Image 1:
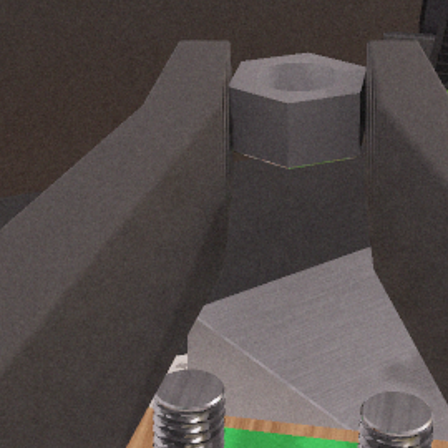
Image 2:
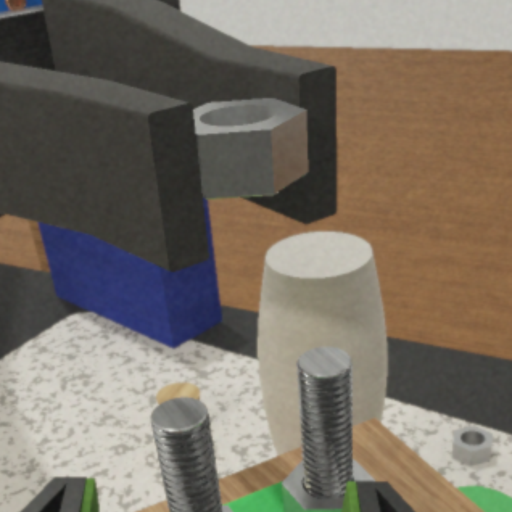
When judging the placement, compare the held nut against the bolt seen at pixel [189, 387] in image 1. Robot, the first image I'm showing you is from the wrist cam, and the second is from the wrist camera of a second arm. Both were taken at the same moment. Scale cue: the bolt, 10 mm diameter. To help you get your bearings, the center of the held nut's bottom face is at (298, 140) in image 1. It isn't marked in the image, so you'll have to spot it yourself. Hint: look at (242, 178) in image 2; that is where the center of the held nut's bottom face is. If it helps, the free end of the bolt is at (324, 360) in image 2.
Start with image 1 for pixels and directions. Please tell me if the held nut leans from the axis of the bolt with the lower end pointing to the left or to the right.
right
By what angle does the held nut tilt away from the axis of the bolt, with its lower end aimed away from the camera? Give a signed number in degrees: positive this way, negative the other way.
1
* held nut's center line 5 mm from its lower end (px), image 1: (298, 103)
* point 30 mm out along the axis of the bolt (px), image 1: (189, 183)
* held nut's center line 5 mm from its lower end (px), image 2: (239, 142)
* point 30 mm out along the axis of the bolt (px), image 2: (318, 192)
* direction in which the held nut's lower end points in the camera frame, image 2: [0.09, 0.80, 0.60]
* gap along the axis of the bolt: 36 mm
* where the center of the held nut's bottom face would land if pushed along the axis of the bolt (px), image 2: (262, 390)
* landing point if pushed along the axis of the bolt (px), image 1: (291, 389)
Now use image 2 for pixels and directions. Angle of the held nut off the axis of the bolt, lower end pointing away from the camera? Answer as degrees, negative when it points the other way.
-2
